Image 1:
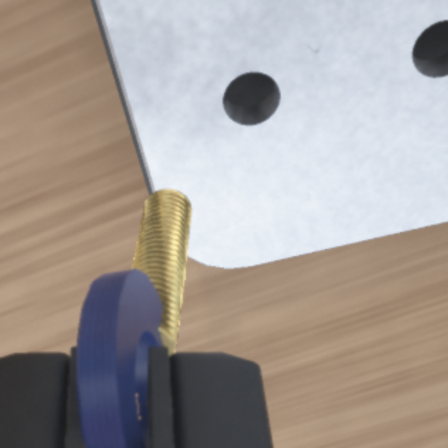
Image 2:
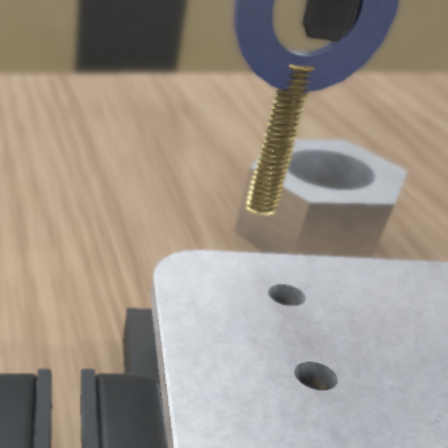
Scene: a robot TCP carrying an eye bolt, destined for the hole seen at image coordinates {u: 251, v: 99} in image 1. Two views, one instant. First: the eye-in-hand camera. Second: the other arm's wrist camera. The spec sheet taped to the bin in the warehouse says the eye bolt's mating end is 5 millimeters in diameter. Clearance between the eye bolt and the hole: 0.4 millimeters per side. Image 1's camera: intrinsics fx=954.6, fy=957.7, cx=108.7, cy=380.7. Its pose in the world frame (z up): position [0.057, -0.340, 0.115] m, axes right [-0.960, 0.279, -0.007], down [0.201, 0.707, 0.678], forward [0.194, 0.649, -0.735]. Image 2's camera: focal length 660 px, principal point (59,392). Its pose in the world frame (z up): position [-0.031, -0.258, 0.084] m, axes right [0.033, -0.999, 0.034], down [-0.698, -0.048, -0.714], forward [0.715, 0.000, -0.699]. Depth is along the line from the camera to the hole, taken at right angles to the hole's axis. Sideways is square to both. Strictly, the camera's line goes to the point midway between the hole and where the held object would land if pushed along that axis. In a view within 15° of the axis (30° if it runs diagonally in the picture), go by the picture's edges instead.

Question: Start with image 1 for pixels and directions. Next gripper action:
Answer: Tilt the eye bolt's tail end 7 degrees to the right, pivoting on its tip. Move the eye bolt 9.8 mm to the right and 5.4 mm nearer to the camera. Then slide it straight in.
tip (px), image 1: (168,208)
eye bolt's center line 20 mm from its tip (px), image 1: (148,336)
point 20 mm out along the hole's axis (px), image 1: (275,205)
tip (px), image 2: (260,209)
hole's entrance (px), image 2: (286,294)
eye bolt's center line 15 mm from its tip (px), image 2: (286,111)
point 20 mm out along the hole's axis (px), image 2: (326,176)
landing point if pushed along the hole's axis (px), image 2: (247,258)
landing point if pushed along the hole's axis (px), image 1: (165,161)
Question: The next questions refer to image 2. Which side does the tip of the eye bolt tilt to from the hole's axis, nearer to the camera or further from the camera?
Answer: nearer
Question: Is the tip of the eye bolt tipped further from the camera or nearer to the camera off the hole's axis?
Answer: nearer
